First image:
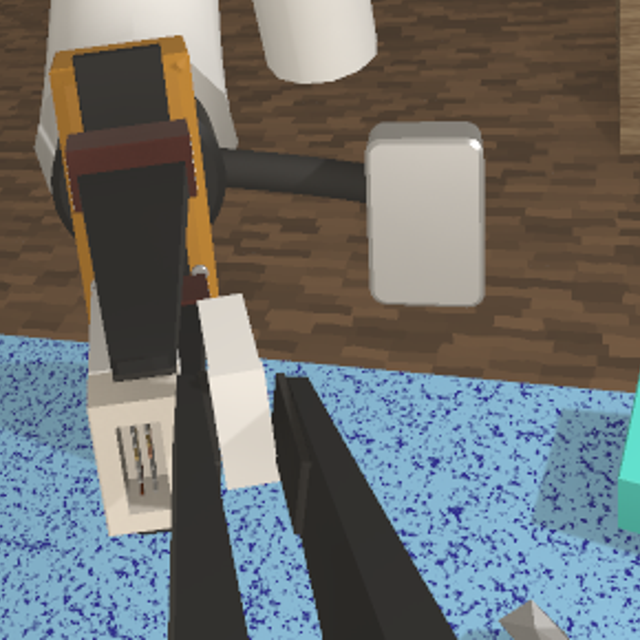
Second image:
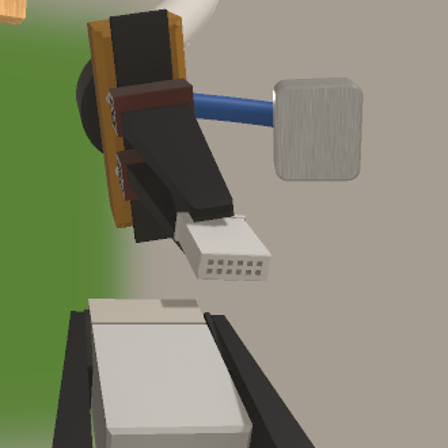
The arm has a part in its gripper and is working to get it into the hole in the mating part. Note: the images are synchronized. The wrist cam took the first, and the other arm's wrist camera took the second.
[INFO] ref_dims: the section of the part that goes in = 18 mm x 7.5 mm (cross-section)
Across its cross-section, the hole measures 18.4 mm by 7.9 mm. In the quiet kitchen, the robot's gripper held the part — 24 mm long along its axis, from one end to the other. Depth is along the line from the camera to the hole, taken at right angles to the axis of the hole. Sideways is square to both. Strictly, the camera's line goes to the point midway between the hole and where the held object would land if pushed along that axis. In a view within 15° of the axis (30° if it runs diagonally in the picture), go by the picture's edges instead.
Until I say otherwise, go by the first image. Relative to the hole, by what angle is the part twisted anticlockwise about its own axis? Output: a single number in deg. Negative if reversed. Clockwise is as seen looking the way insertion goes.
+2
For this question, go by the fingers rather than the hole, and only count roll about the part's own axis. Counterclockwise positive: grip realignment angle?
-12°
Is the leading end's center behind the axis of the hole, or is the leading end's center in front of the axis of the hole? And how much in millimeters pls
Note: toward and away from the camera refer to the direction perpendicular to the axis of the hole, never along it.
In front, 23.0 mm
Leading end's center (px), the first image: (226, 343)
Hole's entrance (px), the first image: (144, 469)
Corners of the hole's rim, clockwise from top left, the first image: (115, 427), (160, 421), (173, 508), (129, 514)
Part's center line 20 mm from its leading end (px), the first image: (241, 412)
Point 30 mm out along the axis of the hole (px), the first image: (151, 599)
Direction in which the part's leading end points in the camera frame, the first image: [-0.05, -0.30, 0.95]
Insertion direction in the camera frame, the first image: [-0.05, -0.30, 0.95]
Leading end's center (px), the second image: (234, 267)
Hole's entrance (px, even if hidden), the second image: (139, 326)
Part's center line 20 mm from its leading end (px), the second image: (213, 233)
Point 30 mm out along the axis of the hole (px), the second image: (124, 269)
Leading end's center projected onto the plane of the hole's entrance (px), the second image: (234, 267)
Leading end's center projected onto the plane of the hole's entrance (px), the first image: (226, 342)
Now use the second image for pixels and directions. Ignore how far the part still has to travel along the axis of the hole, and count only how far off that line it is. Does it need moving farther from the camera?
Yes.
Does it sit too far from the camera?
No.
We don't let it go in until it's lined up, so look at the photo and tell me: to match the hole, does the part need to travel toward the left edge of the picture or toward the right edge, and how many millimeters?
Toward the left edge, 27.9 mm
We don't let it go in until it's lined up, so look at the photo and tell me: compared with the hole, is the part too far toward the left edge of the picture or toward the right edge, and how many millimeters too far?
Toward the right edge, 27.9 mm
